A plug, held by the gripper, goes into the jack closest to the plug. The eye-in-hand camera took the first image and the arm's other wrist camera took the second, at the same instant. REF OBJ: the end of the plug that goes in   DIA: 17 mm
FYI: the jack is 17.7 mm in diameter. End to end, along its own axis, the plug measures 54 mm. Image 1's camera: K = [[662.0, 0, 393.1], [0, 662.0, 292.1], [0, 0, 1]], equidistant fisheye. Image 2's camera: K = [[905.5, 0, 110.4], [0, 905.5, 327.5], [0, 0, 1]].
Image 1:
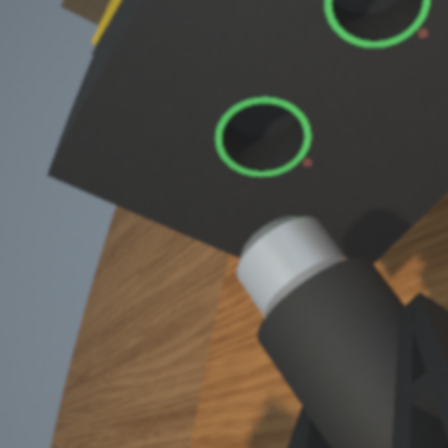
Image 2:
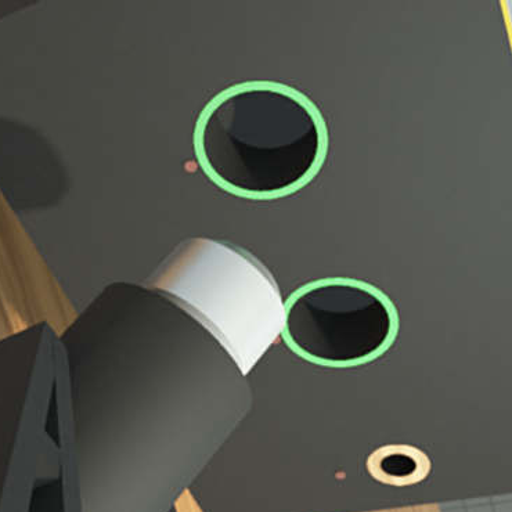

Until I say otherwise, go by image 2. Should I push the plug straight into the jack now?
No. Tilt the plug's rear end 27° right and 20° towards the camera, pivoting on its tip. Move the plug 0.8 mm towards the camera. Then slide it straight in.
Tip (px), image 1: (271, 239)
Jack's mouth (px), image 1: (263, 138)
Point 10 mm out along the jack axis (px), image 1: (264, 166)
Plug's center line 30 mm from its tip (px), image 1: (370, 379)
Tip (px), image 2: (240, 274)
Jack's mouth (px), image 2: (259, 142)
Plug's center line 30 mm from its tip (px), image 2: (90, 447)
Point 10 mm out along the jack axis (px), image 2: (253, 176)
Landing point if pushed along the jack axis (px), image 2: (261, 147)
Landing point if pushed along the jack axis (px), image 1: (265, 135)
